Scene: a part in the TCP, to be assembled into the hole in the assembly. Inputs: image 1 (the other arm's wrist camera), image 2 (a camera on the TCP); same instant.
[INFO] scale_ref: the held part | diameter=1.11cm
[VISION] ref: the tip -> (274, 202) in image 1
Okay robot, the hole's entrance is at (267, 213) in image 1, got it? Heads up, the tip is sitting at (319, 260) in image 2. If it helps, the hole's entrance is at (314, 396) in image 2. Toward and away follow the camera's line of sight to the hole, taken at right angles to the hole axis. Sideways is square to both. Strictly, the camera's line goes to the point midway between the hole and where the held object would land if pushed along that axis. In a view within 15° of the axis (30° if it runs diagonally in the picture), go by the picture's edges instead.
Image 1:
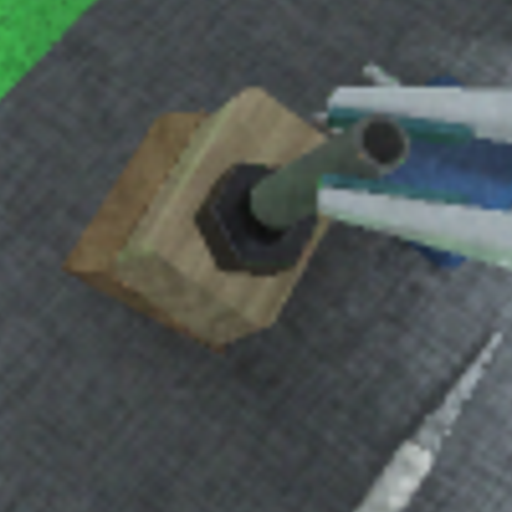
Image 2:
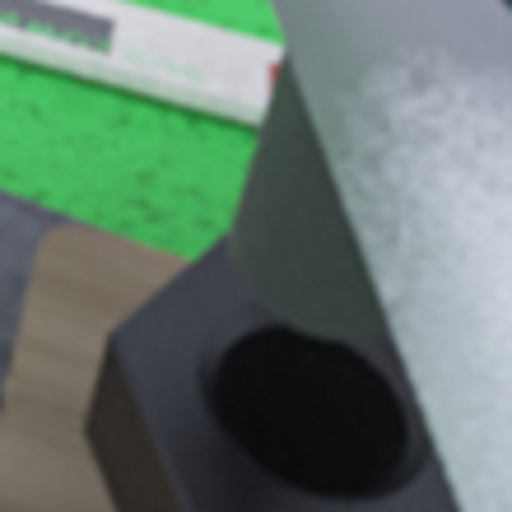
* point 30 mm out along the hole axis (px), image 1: (331, 178)
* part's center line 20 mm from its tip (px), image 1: (318, 178)
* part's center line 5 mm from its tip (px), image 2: (336, 210)
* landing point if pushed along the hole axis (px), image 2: (288, 355)
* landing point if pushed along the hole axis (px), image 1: (254, 214)
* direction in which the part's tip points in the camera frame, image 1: [-0.29, 0.27, 0.92]
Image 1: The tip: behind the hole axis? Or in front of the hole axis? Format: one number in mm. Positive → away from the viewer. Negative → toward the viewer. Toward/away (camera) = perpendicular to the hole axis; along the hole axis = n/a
-3
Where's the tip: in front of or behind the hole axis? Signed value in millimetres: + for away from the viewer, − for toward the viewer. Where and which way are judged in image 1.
-3
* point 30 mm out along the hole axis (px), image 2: (420, 86)
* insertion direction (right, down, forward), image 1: [-0.29, 0.27, 0.92]
